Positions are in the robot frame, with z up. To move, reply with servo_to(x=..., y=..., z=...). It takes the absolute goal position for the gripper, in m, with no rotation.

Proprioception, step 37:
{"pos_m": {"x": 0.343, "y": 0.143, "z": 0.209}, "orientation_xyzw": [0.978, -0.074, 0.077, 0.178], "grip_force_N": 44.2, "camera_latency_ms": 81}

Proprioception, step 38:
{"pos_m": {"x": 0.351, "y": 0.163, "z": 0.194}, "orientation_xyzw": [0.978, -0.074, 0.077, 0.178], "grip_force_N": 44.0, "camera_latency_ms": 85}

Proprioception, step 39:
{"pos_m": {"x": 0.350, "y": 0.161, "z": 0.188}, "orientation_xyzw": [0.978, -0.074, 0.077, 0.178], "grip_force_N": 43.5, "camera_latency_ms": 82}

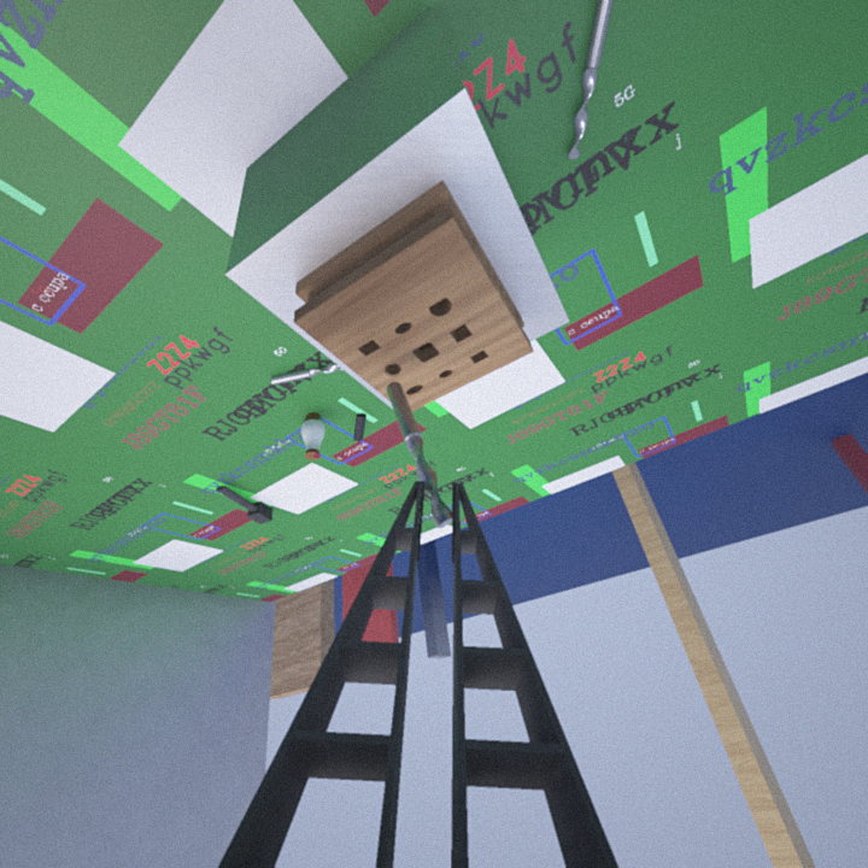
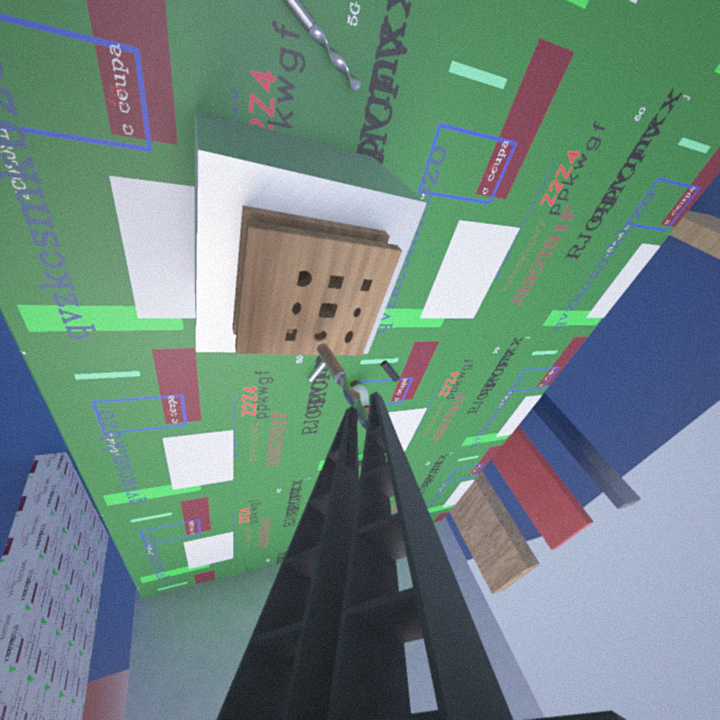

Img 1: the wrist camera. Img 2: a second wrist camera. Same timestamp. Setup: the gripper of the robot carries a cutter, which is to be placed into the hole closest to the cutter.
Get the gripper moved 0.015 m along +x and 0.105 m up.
servo_to(x=0.365, y=0.161, z=0.293)
